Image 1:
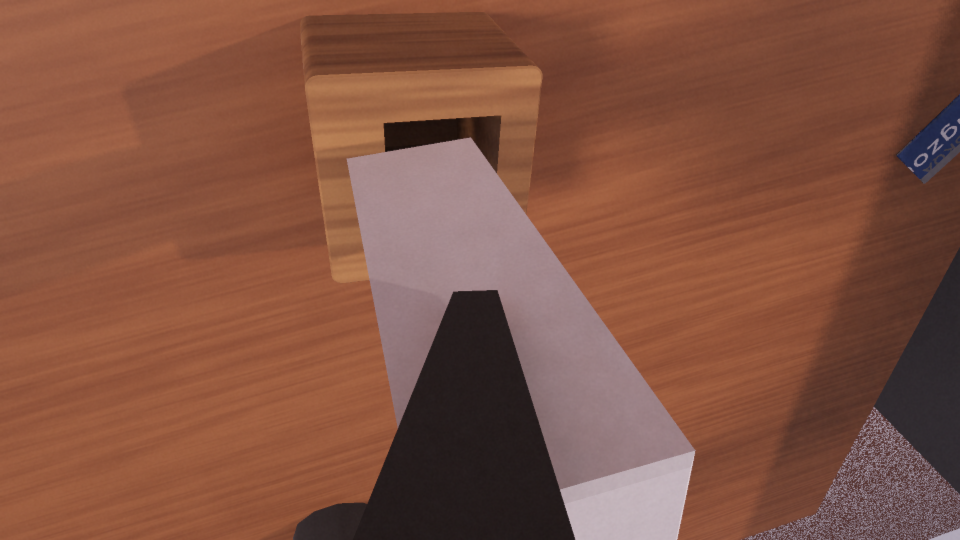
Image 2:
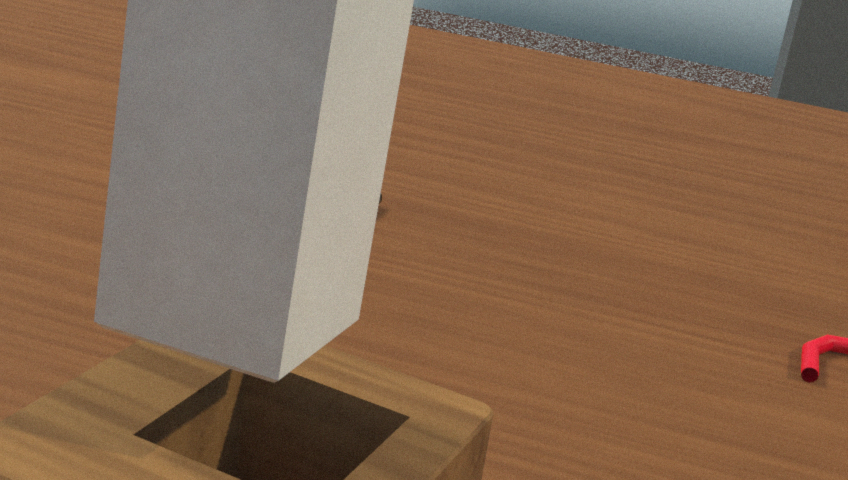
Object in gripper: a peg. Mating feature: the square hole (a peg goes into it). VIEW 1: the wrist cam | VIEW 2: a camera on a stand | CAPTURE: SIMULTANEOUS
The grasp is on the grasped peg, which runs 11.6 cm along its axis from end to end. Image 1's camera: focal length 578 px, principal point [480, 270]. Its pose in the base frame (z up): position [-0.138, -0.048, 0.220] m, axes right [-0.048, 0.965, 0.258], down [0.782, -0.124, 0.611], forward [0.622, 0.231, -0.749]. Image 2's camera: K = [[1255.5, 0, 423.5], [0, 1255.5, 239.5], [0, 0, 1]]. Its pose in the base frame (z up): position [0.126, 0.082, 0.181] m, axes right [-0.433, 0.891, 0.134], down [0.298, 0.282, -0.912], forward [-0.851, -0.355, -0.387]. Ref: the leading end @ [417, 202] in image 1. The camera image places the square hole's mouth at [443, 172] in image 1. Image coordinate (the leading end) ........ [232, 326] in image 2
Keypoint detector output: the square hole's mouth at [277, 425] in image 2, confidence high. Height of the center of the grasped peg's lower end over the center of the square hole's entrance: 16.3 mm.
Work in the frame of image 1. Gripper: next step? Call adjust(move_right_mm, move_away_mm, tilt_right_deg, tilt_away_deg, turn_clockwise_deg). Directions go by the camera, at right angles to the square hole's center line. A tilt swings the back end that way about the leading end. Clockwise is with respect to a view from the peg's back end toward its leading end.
adjust(10.7, 3.5, -2, 6, 6)
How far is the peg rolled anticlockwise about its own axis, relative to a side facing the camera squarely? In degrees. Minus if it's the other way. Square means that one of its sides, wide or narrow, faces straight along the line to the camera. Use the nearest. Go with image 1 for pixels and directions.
-12
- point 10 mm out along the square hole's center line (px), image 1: [450, 188]
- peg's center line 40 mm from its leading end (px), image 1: [446, 274]
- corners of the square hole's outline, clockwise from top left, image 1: [383, 122], [501, 115], [494, 214], [389, 225]
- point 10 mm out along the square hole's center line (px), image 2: [282, 377]
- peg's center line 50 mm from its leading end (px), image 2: [270, 52]
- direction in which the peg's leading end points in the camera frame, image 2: [-0.17, 0.94, 0.29]
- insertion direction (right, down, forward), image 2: [-0.13, 0.91, 0.39]
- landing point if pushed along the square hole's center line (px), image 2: [225, 405]
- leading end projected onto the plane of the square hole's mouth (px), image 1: [408, 175]
